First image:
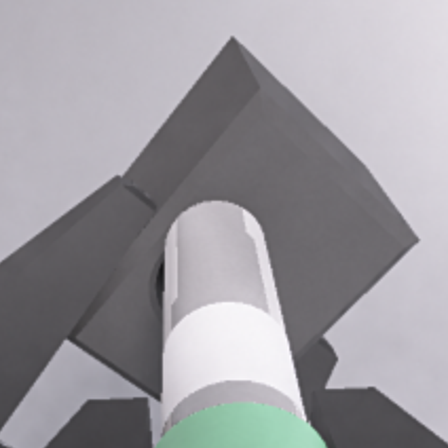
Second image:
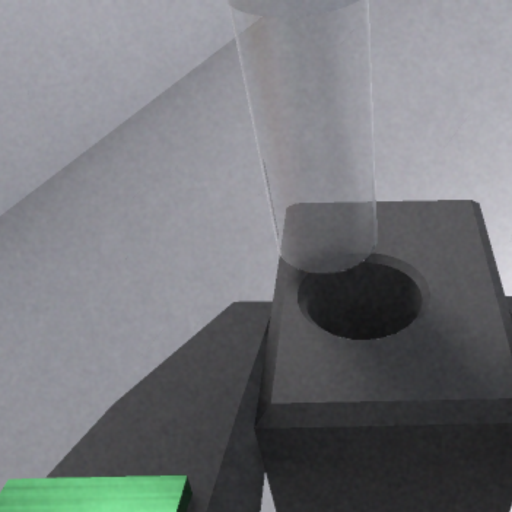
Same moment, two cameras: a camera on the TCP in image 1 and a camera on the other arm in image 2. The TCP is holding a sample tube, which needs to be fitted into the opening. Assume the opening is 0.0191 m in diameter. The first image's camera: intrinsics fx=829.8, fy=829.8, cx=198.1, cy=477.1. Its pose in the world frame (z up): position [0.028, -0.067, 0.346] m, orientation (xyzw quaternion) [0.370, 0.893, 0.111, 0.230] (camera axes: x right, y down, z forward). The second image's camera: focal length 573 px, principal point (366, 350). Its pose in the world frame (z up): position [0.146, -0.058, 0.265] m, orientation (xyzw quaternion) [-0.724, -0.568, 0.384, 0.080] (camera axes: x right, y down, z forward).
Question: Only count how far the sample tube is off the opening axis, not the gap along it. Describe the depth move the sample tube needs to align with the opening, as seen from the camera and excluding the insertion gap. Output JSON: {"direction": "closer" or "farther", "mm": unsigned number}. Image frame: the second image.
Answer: {"direction": "closer", "mm": 8}
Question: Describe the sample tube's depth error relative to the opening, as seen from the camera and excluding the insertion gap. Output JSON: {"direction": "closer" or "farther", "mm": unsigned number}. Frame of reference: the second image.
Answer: {"direction": "farther", "mm": 8}
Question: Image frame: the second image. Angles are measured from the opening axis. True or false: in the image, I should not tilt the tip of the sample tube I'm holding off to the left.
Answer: False
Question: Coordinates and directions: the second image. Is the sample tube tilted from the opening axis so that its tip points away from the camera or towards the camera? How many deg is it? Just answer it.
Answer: away, 2 degrees
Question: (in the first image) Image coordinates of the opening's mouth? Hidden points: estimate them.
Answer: (209, 289)
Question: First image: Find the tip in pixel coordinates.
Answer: (214, 248)
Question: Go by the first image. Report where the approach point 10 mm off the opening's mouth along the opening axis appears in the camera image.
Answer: (214, 315)
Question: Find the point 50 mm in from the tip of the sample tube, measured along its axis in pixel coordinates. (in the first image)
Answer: (232, 416)
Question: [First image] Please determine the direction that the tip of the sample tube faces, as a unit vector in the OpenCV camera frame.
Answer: [-0.03, -0.61, 0.79]
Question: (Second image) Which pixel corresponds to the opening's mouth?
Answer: (363, 292)
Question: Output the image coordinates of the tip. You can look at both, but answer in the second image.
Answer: (327, 244)
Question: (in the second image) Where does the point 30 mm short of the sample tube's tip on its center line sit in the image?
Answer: (305, 54)
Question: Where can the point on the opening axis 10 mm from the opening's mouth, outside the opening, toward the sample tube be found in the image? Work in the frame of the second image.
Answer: (362, 241)
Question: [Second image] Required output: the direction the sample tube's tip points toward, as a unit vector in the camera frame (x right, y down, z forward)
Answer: [0.04, 0.67, 0.74]
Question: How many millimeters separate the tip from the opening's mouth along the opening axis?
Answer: 4 mm
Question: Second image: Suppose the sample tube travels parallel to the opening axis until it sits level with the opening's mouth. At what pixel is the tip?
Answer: (329, 265)
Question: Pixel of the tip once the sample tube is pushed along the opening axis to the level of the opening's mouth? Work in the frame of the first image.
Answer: (212, 238)
